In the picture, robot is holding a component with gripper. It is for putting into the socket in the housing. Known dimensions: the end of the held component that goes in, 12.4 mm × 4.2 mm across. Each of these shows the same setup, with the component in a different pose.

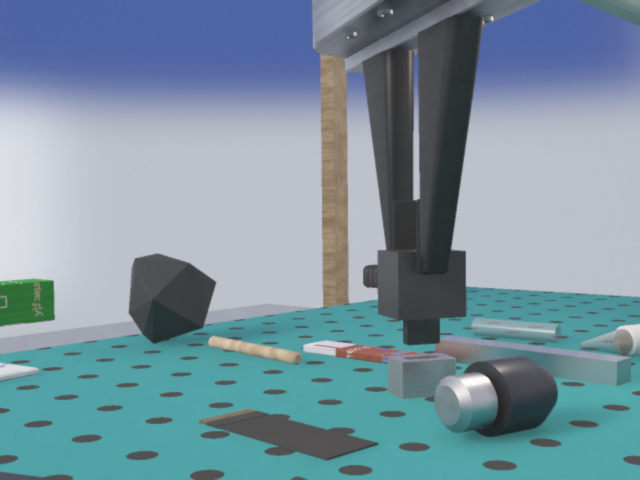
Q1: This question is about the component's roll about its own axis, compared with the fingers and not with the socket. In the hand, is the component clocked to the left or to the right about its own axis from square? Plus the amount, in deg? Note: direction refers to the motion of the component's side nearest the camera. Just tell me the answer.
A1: 0 deg
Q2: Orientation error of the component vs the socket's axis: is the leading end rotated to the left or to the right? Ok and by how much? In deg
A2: 0 deg
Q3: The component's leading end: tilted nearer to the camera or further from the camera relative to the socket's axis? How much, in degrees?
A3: 0 deg
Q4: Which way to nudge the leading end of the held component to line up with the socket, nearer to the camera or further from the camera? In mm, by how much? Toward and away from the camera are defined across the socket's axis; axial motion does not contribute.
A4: 0.0 mm
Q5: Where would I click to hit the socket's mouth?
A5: (421, 357)
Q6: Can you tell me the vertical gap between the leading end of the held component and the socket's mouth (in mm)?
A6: 4.9 mm

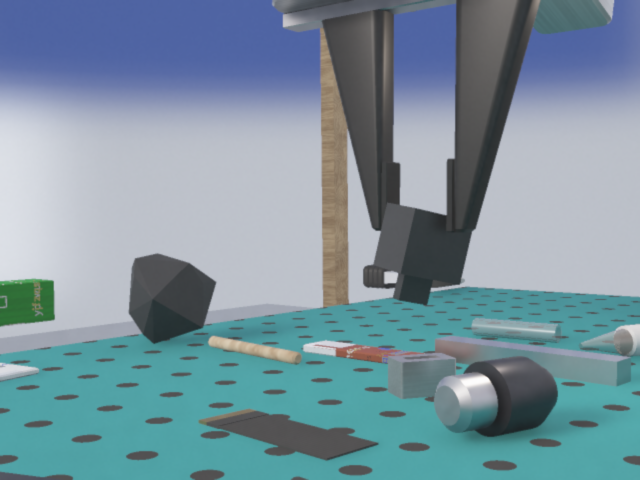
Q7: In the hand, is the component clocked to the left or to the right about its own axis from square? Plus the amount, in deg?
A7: Left, 24 deg
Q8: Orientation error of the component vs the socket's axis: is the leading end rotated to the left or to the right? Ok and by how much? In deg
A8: Left, 13 deg
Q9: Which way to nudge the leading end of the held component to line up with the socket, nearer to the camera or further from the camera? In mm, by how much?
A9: Nearer, 4.2 mm
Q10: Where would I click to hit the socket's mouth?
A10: (421, 357)
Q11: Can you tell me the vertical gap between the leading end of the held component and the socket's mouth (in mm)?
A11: 19.3 mm

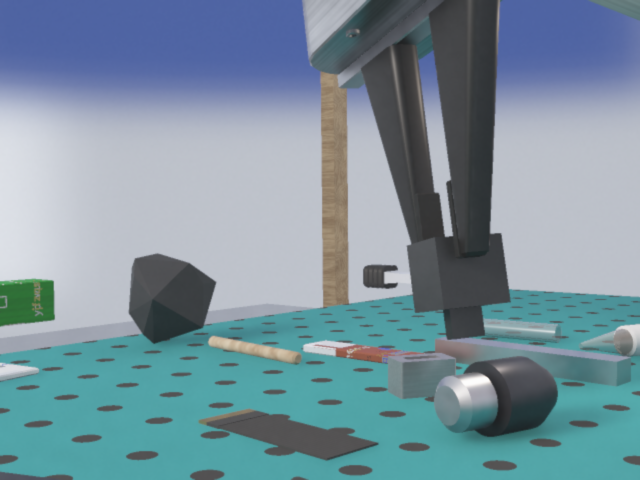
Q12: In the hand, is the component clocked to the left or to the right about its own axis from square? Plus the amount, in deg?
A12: 0 deg
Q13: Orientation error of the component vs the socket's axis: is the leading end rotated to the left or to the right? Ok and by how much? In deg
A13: Right, 7 deg
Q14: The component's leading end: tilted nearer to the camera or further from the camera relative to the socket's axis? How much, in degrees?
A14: Nearer, 8 deg
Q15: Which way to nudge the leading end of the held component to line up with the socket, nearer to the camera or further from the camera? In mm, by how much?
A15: Further, 17.0 mm
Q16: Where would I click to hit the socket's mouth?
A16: (421, 357)
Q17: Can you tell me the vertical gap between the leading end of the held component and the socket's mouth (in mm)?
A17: 9.8 mm

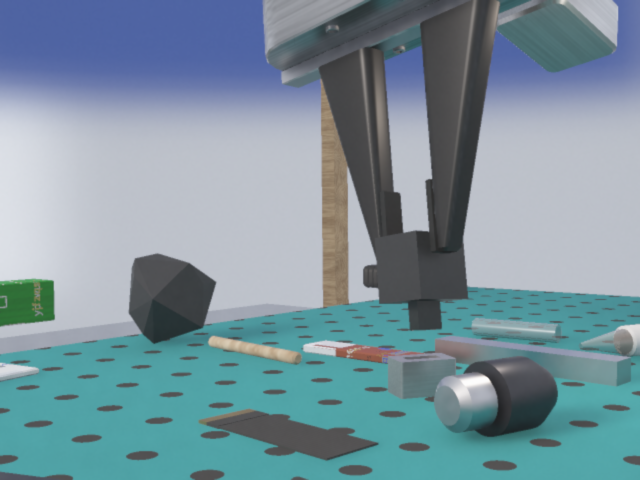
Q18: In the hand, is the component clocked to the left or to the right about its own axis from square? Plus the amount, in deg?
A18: 0 deg
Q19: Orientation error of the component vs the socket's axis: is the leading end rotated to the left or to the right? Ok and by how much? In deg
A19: Right, 4 deg
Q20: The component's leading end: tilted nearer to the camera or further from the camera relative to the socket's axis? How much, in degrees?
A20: Nearer, 9 deg
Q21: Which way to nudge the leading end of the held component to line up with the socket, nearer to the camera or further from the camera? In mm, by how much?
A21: Further, 4.7 mm
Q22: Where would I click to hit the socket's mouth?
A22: (421, 357)
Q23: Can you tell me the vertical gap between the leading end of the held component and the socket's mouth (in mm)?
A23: 10.5 mm

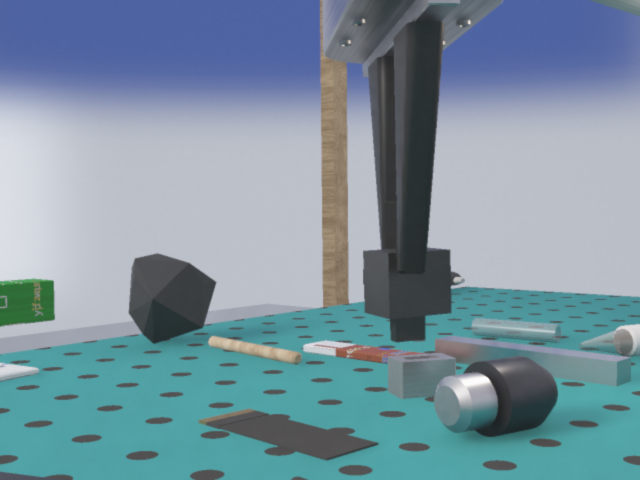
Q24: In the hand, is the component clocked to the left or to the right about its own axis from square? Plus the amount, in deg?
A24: Right, 18 deg
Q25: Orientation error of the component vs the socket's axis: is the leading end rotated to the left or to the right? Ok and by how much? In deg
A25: Right, 1 deg
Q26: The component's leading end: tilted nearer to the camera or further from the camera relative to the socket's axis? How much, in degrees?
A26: Further, 1 deg
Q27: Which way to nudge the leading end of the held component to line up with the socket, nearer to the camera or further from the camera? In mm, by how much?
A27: Nearer, 8.8 mm
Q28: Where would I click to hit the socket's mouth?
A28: (421, 357)
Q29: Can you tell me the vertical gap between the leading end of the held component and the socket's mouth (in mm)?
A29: 4.7 mm

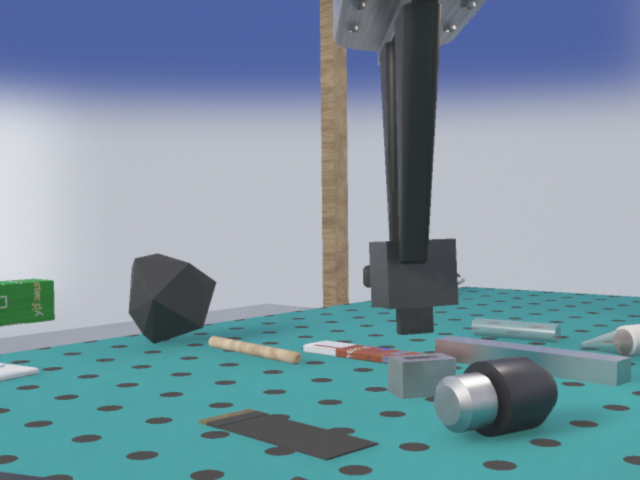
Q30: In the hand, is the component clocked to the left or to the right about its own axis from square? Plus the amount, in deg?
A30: Right, 14 deg
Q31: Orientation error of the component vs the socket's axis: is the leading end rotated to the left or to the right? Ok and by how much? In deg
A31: Right, 2 deg
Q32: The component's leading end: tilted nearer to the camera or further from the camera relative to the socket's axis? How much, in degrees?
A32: Nearer, 2 deg
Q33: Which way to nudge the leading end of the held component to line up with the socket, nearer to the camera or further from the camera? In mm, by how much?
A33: Further, 0.5 mm
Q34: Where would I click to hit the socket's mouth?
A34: (421, 357)
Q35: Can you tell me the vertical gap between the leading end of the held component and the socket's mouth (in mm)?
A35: 8.6 mm

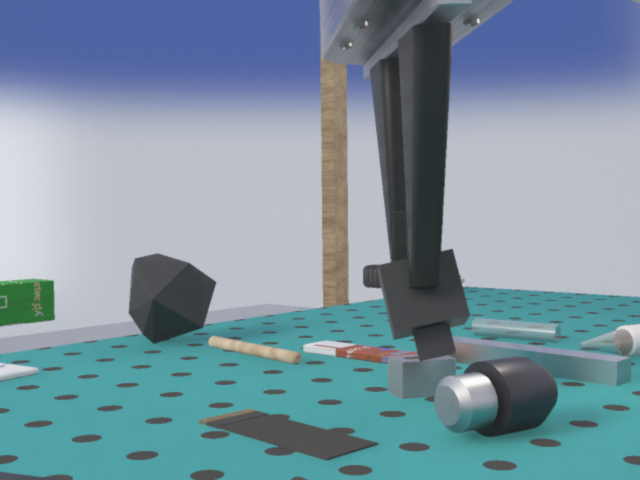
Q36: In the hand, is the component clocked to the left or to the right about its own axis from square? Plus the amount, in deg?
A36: Left, 7 deg
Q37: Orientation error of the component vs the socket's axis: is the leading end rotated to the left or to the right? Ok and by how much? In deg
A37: Right, 13 deg
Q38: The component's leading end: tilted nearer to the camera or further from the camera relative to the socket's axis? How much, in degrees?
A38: Nearer, 17 deg
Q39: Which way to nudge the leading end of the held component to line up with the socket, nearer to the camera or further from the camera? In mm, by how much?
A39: Further, 15.0 mm
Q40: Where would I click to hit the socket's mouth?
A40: (421, 357)
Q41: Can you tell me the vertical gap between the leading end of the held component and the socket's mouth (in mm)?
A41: 2.9 mm

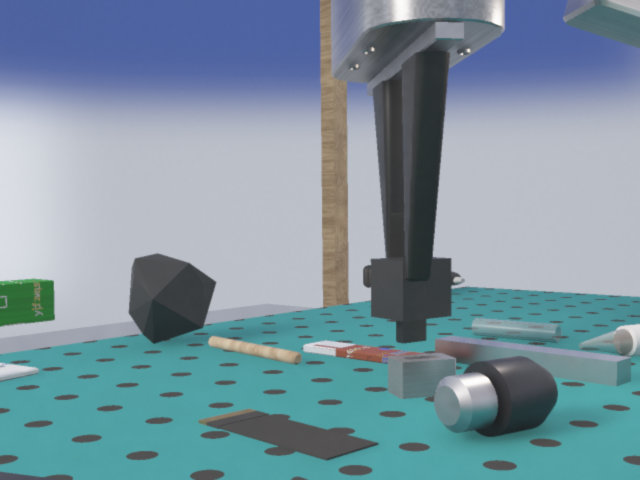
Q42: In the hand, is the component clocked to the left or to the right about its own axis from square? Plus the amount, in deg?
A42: Right, 29 deg
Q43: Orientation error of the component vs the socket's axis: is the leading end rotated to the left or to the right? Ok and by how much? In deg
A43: 0 deg
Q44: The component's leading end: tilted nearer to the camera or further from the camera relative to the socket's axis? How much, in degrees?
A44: 0 deg
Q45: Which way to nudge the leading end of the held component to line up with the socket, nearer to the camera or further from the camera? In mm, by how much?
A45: Nearer, 34.6 mm
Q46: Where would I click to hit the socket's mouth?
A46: (421, 357)
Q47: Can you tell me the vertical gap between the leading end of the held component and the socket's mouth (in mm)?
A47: 0.1 mm
